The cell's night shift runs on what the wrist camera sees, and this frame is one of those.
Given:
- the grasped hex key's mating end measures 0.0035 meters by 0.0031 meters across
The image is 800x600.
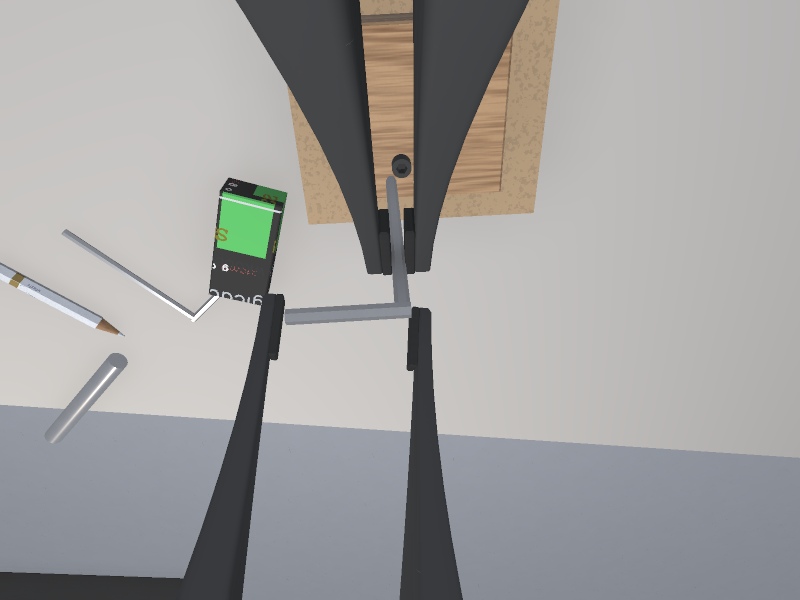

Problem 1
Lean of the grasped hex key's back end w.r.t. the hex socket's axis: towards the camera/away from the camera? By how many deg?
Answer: 1 degree away
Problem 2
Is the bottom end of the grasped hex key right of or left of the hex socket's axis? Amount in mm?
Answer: 4.0 mm left
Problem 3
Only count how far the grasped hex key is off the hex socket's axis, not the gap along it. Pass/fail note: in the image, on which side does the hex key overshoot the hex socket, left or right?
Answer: Left
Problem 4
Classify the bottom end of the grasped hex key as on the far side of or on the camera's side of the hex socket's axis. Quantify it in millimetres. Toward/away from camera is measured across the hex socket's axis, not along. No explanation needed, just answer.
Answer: 1.4 mm to the far side
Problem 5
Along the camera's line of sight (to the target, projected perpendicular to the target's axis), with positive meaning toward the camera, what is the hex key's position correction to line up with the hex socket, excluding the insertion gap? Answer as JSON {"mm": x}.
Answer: {"mm": 1.4}
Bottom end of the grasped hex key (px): [390, 180]
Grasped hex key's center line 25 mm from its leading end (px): [394, 213]
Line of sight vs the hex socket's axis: 20 degrees
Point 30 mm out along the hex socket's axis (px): [405, 204]
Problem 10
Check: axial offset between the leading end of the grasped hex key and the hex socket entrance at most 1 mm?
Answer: No
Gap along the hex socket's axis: 6.1 mm
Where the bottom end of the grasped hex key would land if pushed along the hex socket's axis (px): [390, 173]
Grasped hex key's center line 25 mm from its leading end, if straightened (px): [392, 211]
